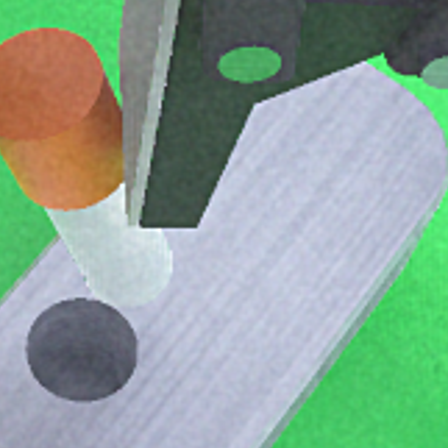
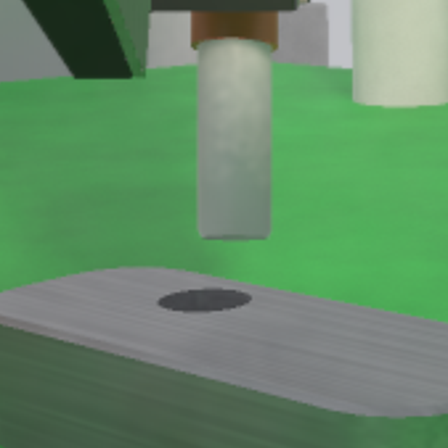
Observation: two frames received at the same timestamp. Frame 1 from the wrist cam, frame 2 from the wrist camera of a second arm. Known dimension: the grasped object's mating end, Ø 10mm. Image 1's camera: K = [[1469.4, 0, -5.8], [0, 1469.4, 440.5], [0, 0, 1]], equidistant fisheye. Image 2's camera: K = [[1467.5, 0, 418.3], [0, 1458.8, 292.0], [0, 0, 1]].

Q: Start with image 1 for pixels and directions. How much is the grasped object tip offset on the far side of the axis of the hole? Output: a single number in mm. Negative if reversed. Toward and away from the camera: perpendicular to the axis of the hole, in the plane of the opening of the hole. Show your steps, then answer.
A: Image 1: tip at [130, 270], hole at [82, 349]
Image 2: tip at [235, 237], hole at [204, 300]
Let g be the gap along the axis, d the offset away from image 1's camera, and s the offset to the right in image 1
s ≈ 4.0 mm
In image 1 it looks 9.5 mm out along the axis: 0.4 g + 0.92 d - 0.03 s = 9.5
In image 2 it looks 8.3 mm out along the axis: 0.97 g - 0.08 d - 0.23 s = 8.3
Solving: g = 10.0 mm, d = 6.1 mm
Answer: 6.1
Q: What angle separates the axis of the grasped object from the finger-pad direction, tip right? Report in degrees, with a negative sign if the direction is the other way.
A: 17
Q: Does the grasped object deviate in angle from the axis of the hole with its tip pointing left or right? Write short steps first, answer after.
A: Tip at [130, 270]
30 mm back along its center line: [64, 137]
If it were straight, that would be at [157, 131]
The difference has a component of 90.7 px left
At about 10.59 px/mm, that's 90.7 / 10.59 = 8.6 mm
Its top leans asin(8.6 / 30) = 17° that way, so its tip points right
Answer: right
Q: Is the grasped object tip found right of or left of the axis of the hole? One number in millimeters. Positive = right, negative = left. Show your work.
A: Tip at [130, 270], hole at [82, 349]
Gap along the axis ≈ 10.1 mm
Pushed straight in, it lands at [123, 308]
Its miss has a component of 34.2 px right
Scale that way ≈ 8.48 px/mm
Offset = 34.2 / 8.48 = 4.0 mm
Answer: 4.0
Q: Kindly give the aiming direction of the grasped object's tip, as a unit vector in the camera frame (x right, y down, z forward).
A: [0.29, 0.32, 0.90]
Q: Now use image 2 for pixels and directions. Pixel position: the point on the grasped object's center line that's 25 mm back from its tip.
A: [234, 57]
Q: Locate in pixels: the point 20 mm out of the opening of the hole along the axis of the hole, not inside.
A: [198, 160]
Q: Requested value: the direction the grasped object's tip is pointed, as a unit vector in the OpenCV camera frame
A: [0.01, 1.00, -0.05]
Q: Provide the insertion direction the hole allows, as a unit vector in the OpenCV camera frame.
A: [0.01, 0.97, 0.24]
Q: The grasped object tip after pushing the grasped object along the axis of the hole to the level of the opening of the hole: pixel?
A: [238, 308]
